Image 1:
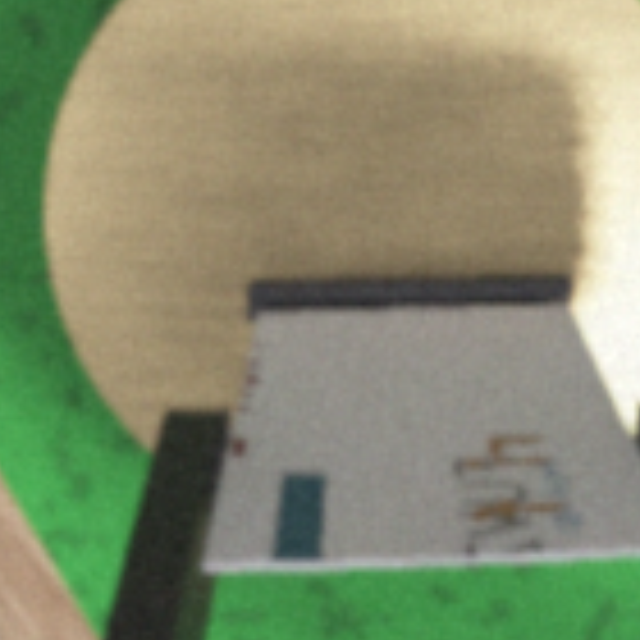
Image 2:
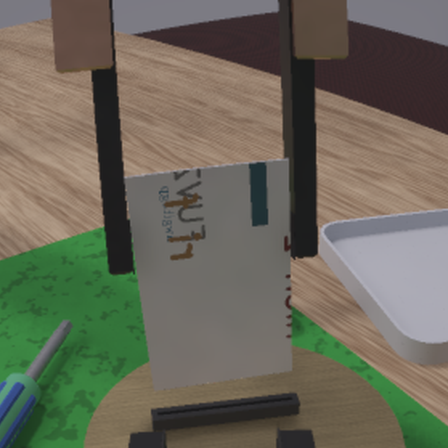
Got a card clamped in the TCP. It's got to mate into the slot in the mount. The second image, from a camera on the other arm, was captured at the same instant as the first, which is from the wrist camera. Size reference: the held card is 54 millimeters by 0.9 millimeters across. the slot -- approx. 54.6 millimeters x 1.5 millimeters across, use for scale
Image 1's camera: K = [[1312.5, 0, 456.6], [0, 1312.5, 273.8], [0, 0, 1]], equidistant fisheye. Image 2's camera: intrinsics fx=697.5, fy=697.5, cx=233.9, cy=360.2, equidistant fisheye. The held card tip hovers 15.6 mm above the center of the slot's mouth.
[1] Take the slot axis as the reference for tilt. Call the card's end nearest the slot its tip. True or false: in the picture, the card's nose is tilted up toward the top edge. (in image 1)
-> True
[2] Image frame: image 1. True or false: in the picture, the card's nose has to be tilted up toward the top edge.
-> False
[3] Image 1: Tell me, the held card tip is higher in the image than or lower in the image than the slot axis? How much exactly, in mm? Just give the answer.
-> higher, 2.7 mm
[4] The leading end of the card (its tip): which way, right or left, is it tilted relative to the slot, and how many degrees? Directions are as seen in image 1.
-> Left, 3°
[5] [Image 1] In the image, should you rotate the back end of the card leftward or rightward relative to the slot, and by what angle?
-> Leftward, 3°
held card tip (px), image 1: (415, 311)
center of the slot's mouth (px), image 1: (409, 303)
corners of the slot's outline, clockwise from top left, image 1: (266, 301), (553, 297), (553, 305), (266, 309)
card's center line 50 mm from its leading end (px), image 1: (429, 430)
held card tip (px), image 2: (223, 380)
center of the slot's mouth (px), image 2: (225, 405)
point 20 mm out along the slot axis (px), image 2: (225, 367)
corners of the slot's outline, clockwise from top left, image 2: (160, 411), (289, 396), (290, 399), (160, 414)
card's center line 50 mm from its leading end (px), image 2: (214, 264)
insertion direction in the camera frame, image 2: [0.00, 0.78, 0.63]
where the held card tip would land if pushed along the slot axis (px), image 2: (223, 410)
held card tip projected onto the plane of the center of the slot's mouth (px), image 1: (416, 289)
